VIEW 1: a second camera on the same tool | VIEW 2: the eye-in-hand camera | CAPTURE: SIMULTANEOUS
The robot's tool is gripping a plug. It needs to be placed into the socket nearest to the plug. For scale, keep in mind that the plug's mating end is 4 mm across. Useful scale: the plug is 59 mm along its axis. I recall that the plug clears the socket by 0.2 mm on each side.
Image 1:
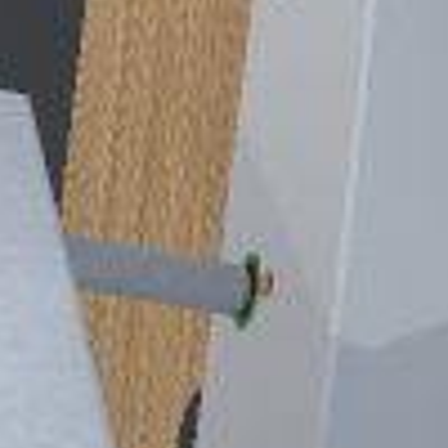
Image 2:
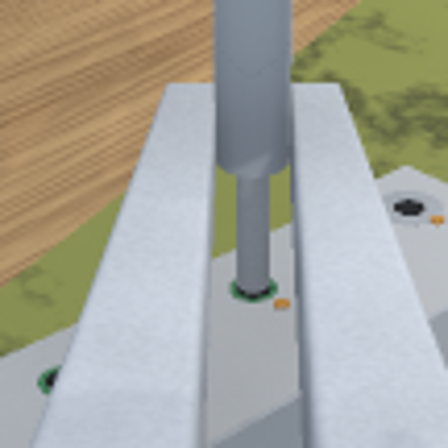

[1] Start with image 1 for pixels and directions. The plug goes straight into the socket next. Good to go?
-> Yes. It's lined up and straight, so push it straight in.
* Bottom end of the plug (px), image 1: x=244, y=291
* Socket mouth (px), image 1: x=247, y=291
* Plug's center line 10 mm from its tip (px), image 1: x=117, y=269
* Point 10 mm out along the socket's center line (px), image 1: x=120, y=269
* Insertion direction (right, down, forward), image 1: [0.96, 0.17, 0.21]
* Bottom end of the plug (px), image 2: x=252, y=287
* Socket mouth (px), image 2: x=253, y=288
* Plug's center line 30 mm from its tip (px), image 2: x=252, y=66
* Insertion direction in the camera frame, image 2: [0.00, 0.94, 0.33]
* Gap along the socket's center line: 0.2 mm
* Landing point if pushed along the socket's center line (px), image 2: x=252, y=288
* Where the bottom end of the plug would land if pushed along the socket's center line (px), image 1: x=246, y=291
